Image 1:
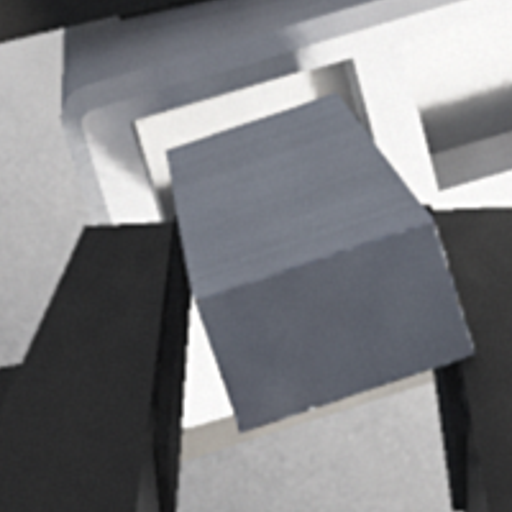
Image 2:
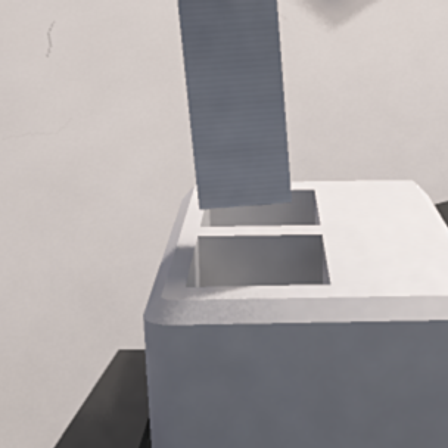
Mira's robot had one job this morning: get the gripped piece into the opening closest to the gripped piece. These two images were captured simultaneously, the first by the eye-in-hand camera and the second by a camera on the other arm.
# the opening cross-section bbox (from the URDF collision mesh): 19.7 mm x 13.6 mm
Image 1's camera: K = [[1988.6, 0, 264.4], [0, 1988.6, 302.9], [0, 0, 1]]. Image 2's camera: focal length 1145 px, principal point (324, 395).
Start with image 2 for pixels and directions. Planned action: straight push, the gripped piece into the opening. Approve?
No. Tilt the gripped piece's back end 3.2° to the right, pivoting on its tip. Roll it 2.2° clockwise, as seen from its back end. Then slide it straight in.
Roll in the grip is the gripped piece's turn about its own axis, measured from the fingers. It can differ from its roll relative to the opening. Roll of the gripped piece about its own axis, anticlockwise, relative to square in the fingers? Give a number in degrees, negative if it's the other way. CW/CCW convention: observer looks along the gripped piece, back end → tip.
15.1
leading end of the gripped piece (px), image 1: (266, 170)
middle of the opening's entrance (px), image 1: (263, 164)
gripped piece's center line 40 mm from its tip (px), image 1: (320, 292)
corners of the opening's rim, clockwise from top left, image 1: (130, 122), (353, 57), (392, 205), (175, 269)
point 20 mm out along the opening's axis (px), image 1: (286, 228)
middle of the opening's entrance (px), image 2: (259, 258)
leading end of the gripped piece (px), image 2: (244, 191)
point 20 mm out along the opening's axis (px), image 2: (253, 53)
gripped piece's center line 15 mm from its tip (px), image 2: (230, 33)
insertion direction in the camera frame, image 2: [0.01, 0.93, 0.37]
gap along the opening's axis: 7 mm
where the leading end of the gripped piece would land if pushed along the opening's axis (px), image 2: (246, 258)
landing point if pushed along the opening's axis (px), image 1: (259, 150)
